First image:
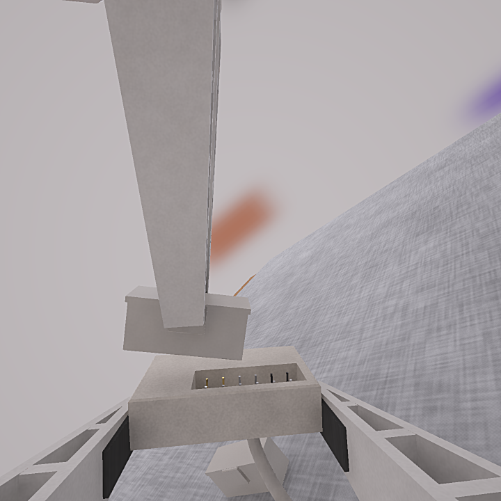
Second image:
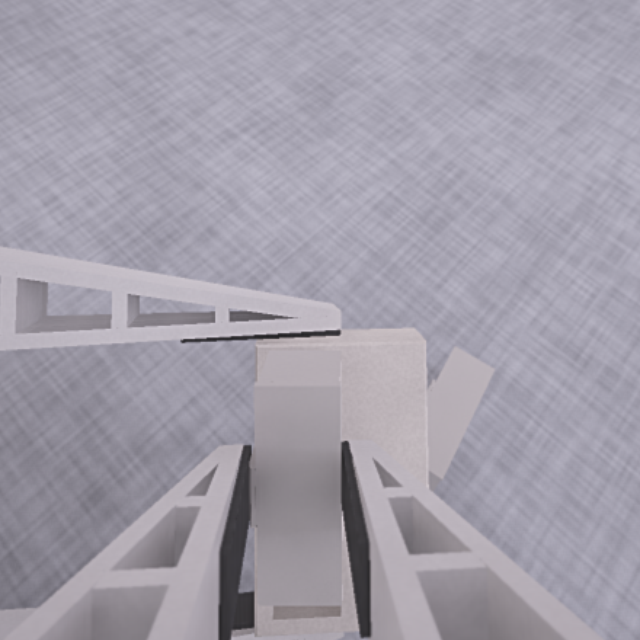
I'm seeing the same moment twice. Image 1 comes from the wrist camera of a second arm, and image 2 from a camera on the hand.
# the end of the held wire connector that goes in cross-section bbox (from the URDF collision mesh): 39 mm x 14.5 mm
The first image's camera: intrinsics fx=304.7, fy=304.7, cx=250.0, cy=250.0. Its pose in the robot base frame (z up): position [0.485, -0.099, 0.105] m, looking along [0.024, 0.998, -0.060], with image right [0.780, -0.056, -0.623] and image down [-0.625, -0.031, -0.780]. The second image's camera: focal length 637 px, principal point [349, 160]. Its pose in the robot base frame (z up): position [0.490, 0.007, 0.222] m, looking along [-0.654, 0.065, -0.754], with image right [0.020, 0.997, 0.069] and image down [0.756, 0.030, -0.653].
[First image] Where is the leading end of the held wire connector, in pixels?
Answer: [186, 346]
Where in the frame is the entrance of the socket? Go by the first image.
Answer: [248, 375]
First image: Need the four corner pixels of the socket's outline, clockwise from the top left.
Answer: [194, 370], [296, 363], [306, 380], [190, 389]
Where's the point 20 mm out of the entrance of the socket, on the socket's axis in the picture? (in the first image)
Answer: [245, 320]
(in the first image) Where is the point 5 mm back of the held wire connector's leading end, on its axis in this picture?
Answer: [187, 333]
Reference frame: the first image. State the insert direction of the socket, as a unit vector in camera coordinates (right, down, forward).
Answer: [0.04, 1.00, 0.03]
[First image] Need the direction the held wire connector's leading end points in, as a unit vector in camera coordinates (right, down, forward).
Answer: [-0.13, 0.99, 0.09]
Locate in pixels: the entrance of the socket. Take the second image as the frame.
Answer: [306, 524]
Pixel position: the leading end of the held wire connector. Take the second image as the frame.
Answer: [306, 442]
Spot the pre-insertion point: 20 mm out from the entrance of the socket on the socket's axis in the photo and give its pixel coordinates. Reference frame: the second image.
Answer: [306, 576]
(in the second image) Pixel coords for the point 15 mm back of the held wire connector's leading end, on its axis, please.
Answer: [300, 486]
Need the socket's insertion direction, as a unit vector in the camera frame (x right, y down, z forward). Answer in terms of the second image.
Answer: [-0.07, 0.08, 0.99]
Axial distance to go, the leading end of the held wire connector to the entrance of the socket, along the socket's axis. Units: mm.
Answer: 12.0 mm
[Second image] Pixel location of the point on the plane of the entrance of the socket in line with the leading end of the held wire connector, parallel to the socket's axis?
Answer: [306, 423]
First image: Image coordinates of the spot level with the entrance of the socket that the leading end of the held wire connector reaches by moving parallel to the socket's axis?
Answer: [187, 380]
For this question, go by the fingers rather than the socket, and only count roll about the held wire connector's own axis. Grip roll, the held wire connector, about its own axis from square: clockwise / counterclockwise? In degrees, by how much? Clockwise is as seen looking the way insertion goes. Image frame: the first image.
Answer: 0 deg
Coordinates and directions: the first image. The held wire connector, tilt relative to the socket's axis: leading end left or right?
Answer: Left
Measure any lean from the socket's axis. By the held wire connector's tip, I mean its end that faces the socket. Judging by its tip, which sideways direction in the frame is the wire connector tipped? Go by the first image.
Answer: Left
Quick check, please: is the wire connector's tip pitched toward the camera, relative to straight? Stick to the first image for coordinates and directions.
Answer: No
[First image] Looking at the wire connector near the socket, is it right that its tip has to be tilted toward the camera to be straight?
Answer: Yes
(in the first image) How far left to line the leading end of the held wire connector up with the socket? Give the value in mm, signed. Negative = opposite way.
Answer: -21.5
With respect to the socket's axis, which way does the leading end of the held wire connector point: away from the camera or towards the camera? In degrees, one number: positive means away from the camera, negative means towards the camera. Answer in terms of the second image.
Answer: -10
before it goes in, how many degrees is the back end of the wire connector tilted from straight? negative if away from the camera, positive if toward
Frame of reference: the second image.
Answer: -10°
